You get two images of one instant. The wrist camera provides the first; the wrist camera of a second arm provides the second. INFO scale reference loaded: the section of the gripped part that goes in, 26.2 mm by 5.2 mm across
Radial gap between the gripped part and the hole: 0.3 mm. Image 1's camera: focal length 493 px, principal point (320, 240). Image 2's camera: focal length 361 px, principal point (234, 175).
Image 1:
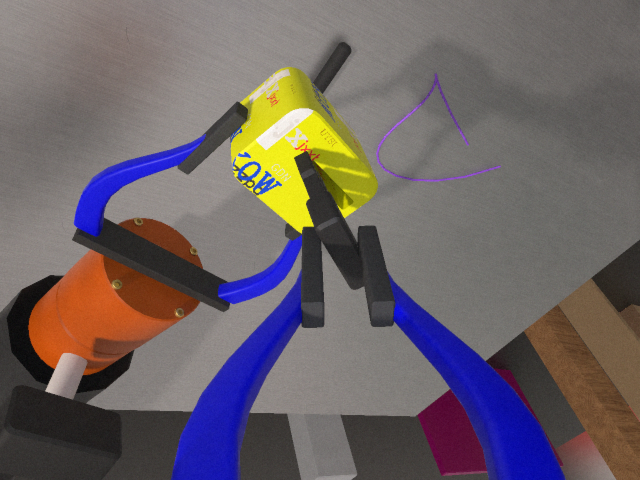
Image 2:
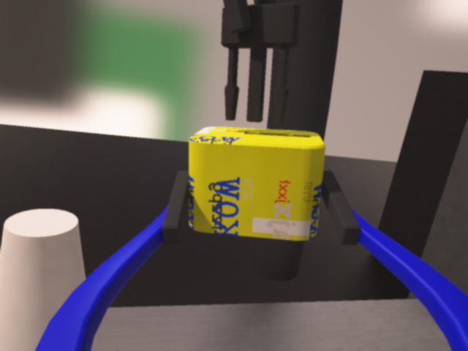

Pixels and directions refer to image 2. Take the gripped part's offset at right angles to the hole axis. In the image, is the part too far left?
Yes
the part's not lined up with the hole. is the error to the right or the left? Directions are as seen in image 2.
to the left
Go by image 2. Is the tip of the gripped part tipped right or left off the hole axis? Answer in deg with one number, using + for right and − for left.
-0.6
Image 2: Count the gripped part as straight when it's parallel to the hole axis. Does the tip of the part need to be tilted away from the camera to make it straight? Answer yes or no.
yes
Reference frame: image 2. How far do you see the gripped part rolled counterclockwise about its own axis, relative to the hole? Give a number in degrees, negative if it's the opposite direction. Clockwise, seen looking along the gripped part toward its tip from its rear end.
-14.0
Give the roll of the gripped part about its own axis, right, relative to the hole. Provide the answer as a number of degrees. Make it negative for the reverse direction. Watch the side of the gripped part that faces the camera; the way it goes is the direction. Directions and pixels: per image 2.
-14.0
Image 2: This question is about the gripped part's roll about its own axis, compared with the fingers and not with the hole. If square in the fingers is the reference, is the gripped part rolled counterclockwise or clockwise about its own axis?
counterclockwise
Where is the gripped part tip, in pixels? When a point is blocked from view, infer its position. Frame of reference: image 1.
(314, 179)
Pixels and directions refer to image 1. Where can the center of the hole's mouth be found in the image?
(328, 186)
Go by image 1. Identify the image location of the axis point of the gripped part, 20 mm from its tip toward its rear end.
(327, 211)
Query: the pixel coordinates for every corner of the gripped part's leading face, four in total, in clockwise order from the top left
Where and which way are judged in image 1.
(293, 157), (306, 150), (333, 199), (320, 205)
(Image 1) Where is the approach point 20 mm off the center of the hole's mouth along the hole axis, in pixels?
(339, 219)
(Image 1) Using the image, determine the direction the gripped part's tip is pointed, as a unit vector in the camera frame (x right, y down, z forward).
[-0.23, -0.62, 0.75]
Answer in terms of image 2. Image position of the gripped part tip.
(254, 121)
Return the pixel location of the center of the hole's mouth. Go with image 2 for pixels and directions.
(277, 134)
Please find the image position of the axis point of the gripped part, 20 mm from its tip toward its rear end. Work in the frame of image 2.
(257, 70)
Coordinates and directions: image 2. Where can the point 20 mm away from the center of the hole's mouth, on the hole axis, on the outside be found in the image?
(280, 83)
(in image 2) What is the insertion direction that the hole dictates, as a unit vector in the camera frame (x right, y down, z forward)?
[-0.03, 0.96, 0.27]
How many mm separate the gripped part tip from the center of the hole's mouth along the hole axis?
4.8 mm
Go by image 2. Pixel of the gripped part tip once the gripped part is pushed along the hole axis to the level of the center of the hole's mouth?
(253, 133)
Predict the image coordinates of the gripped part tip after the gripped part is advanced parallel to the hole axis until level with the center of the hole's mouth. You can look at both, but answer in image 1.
(311, 171)
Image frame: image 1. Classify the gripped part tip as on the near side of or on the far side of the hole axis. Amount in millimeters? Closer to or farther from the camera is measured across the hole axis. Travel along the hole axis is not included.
8.4 mm to the near side
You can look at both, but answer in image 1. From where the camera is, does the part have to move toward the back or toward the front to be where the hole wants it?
back
